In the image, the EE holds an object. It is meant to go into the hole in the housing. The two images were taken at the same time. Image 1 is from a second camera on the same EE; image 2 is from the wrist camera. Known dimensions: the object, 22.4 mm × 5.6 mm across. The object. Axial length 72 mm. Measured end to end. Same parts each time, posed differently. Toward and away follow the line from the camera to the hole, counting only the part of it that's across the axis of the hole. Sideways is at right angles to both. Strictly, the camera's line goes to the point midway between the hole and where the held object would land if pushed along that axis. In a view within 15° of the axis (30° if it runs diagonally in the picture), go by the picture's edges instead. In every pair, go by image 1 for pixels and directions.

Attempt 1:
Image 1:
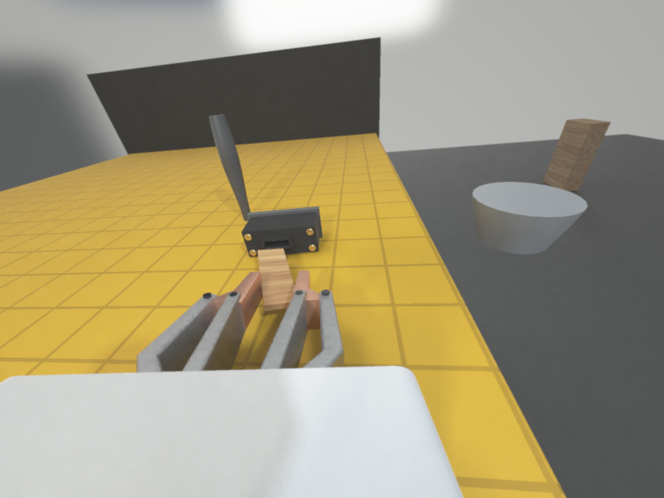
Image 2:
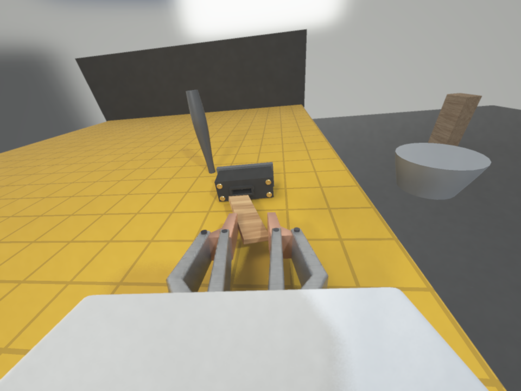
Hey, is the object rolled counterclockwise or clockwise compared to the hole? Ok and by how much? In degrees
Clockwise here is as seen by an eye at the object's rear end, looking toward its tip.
clockwise, 11.0°
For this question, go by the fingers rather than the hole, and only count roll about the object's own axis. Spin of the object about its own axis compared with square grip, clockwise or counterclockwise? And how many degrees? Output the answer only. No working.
clockwise, 6.9°
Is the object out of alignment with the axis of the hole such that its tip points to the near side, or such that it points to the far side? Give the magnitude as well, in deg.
far side, 8.8°
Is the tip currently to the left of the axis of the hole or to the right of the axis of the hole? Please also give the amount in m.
left, 0.003 m
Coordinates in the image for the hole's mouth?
(276, 244)
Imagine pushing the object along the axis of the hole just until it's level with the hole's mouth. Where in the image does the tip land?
(273, 243)
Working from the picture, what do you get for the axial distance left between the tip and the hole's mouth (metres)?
0.014 m

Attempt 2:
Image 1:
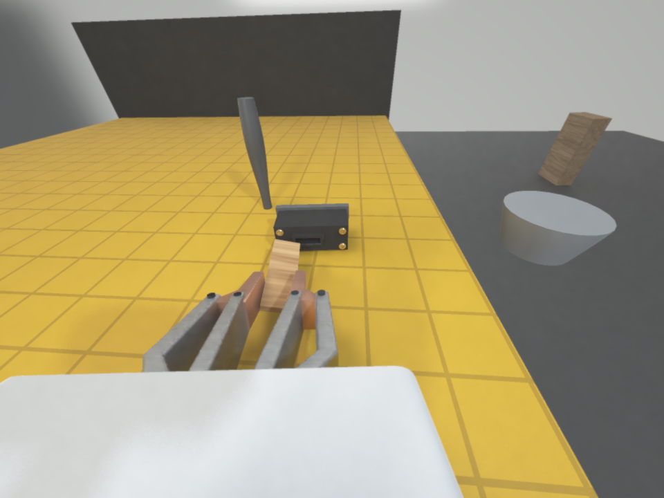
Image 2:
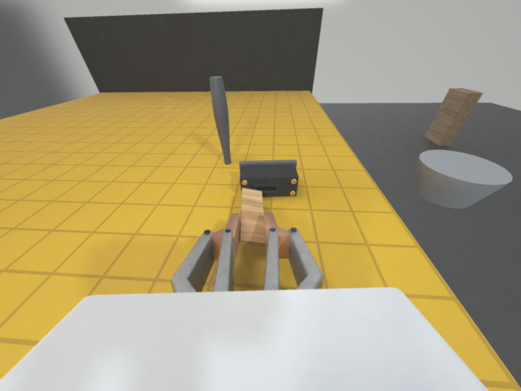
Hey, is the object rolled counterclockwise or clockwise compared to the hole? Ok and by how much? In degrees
clockwise, 15.6°
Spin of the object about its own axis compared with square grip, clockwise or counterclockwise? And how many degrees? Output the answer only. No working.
clockwise, 15.6°
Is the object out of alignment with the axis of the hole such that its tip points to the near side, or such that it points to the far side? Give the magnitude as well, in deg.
near side, 0.7°
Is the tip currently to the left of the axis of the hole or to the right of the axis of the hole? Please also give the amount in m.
left, 0.018 m
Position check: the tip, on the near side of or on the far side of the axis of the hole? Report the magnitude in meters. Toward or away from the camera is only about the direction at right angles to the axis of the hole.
near side, 0.003 m
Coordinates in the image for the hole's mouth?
(307, 241)
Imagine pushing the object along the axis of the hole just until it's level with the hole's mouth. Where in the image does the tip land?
(288, 235)
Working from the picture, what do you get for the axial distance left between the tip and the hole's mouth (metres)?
0.012 m
